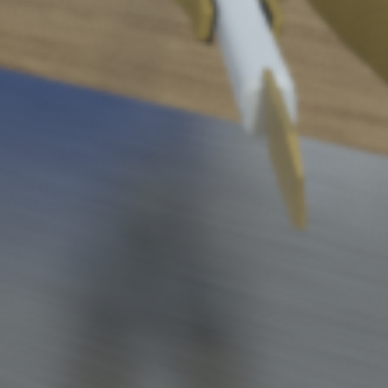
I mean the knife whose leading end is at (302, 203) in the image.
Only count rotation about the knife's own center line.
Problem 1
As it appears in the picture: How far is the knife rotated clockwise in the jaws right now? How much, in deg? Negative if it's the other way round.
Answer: -16
